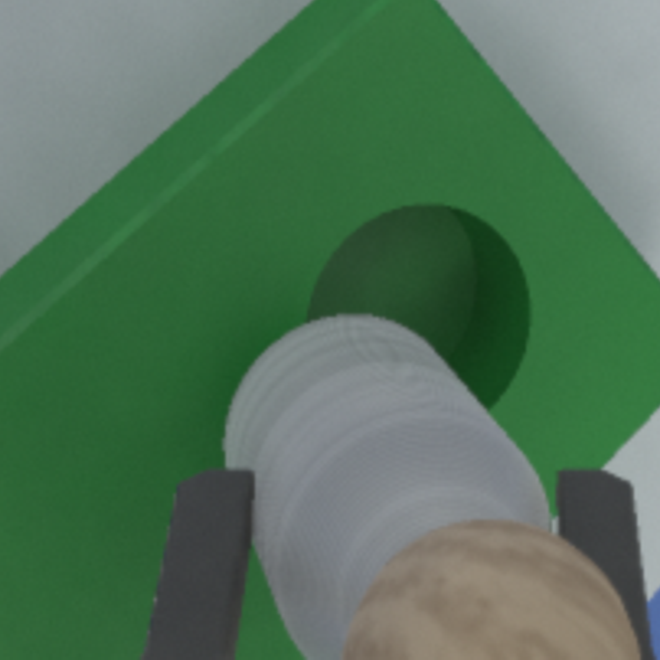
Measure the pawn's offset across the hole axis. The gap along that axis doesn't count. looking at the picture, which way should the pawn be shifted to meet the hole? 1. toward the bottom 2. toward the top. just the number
2

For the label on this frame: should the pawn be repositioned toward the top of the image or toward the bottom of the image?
Top

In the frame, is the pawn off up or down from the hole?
down

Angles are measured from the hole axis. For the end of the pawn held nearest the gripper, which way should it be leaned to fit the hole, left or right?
right

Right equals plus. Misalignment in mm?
-10.0 mm

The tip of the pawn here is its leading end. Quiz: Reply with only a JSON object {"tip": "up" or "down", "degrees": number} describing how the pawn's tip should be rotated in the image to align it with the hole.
{"tip": "down", "degrees": 2}
